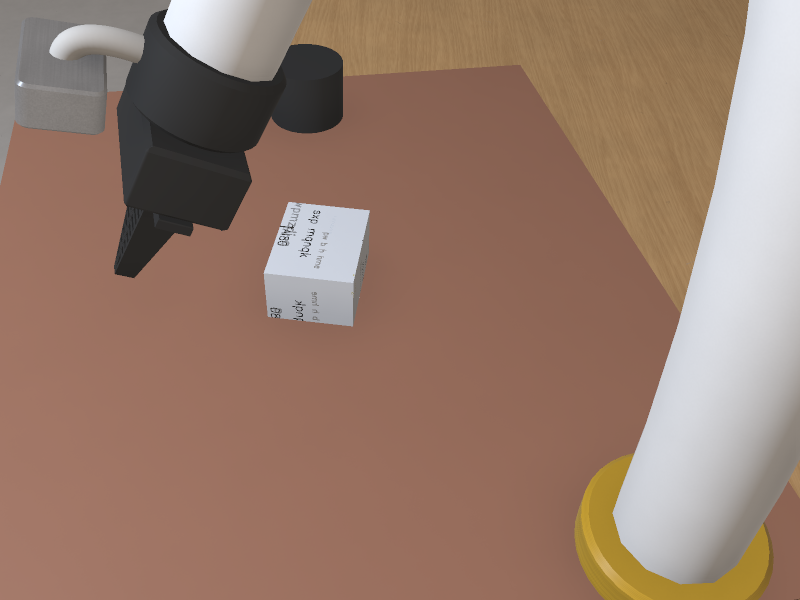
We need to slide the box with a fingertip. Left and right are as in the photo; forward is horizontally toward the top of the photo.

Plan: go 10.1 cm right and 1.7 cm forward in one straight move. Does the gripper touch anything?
Yes.
